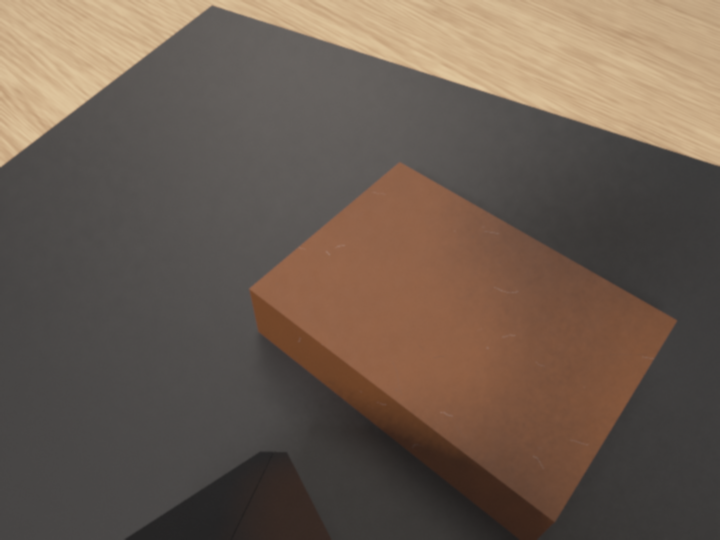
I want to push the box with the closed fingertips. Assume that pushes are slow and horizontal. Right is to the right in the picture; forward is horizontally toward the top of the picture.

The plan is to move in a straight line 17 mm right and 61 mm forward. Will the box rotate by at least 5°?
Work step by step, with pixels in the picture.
The push goes from (274, 479) to (341, 293).
In the picture, it goes mostly up.
The center of mass is at (454, 326). Projected to the push's height, it's at (458, 314).
The push's line passes left of the center of mass.
Pushing up, left of the center of mass, turns it clockwise.
Answer: Yes.
